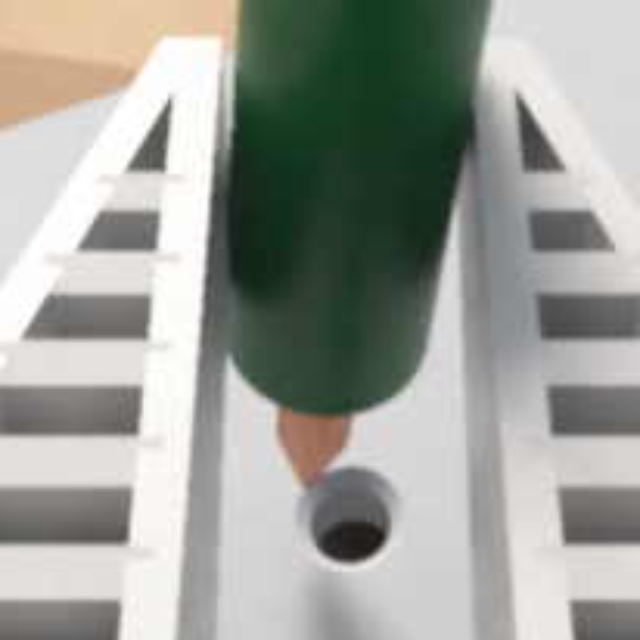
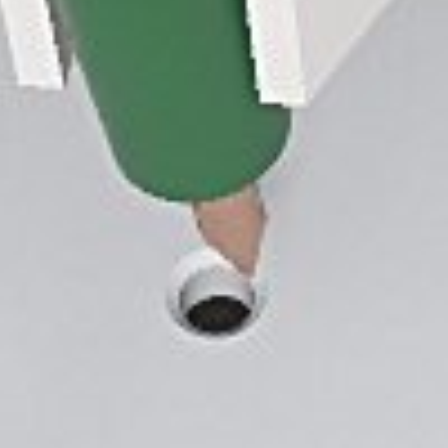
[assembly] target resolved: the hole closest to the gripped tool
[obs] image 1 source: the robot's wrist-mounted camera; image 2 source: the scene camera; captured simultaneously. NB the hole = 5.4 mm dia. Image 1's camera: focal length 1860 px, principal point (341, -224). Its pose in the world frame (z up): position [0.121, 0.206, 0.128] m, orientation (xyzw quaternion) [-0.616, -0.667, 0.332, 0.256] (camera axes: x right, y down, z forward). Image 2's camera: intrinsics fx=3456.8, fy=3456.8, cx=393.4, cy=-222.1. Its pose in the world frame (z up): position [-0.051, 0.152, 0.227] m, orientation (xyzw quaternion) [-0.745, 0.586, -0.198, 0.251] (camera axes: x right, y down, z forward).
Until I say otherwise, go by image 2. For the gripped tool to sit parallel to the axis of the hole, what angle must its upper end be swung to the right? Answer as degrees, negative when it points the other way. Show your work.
Lower end at (249, 274)
30 mm back along its center line: (168, 26)
If it were straight, that would be at (233, 37)
The difference has a component of 63.9 px to the left
At about 16.06 px/mm, that's 63.9 / 16.06 = 4.0 mm
Its upper end leans asin(4.0 / 30) = 8° that way, so its lower end points to the right
Final answer: +8
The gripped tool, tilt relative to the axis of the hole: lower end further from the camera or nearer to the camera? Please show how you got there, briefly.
Lower end at (249, 274)
30 mm back along its center line: (168, 26)
If it were straight, that would be at (233, 37)
The difference has a component of 18.3 px further from the camera
At about 13.45 px/mm, that's 18.3 / 13.45 = 1.4 mm
Its upper end leans asin(1.4 / 30) = 3° that way, so its lower end points nearer to the camera
Final answer: nearer
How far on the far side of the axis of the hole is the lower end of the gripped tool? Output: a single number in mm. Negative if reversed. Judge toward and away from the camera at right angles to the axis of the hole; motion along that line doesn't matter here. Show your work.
Image 2: lower end at (249, 274), hole at (216, 292)
Image 1: lower end at (306, 484), hole at (349, 517)
Let g be the gap along the axis, d the offset away from image 2's camera, and s the offset to the right in image 2
s ≈ 2.4 mm
In image 2 it looks 1.0 mm out along the axis: 0.48 g + 0.88 d - 0.01 s = 1.0
In image 1 it looks 2.3 mm out along the axis: 0.47 g - 0.88 d - 0.09 s = 2.3
Solving: g = 3.7 mm, d = -0.9 mm
Final answer: -0.9
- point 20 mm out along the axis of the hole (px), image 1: (327, 346)
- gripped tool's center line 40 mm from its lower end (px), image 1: (353, 87)
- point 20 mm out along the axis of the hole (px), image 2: (203, 143)
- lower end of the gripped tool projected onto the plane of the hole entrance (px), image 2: (251, 300)
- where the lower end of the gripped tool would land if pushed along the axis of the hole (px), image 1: (310, 514)
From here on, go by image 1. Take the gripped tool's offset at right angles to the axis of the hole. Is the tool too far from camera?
Yes
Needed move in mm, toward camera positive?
0.7 mm
